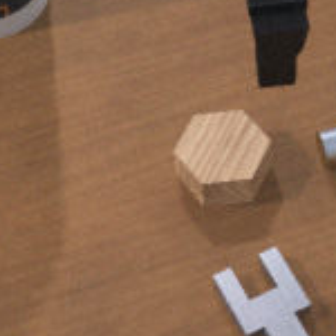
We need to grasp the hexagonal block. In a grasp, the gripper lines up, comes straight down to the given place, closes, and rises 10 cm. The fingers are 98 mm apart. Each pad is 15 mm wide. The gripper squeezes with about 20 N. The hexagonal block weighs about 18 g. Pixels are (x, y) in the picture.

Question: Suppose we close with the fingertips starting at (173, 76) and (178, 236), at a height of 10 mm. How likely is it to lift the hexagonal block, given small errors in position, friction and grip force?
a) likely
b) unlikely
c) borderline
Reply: b
